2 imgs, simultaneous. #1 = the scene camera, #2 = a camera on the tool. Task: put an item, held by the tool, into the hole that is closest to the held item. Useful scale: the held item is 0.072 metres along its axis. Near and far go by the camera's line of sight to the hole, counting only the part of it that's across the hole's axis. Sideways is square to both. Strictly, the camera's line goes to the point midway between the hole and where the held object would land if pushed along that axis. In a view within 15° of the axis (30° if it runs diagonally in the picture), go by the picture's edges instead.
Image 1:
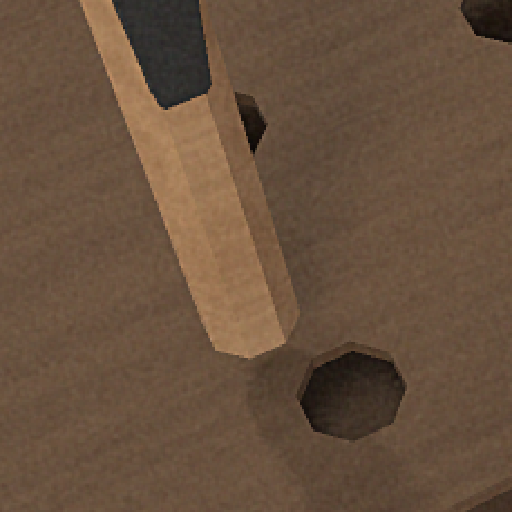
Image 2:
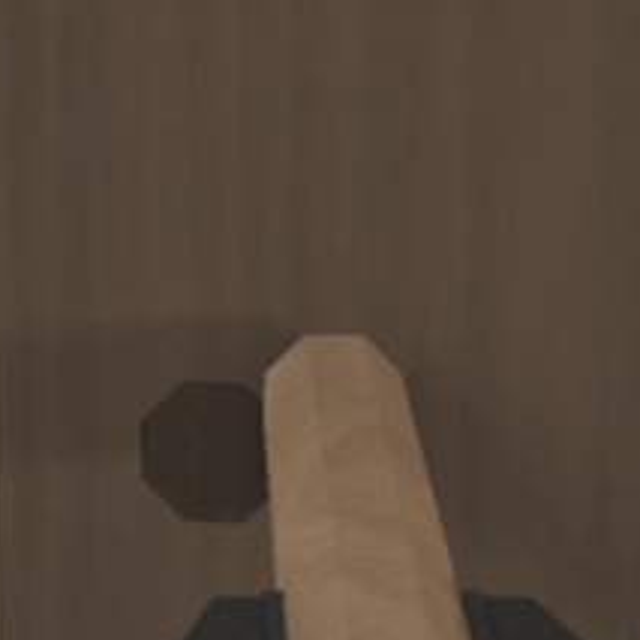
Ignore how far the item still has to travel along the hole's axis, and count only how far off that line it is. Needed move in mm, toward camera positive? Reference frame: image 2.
-11.1 mm
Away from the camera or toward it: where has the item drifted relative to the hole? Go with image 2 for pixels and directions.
Toward it
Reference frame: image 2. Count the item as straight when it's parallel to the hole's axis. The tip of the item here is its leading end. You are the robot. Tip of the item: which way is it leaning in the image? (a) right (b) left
b
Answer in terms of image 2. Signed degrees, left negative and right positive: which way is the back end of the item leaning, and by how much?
+8°
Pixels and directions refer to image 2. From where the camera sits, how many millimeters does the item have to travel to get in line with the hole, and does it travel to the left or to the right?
7.7 mm, to the left
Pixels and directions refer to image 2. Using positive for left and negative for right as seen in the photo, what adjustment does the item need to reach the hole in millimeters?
+7.7 mm
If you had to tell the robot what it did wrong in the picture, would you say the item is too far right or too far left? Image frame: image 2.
I'd say it's too far right.
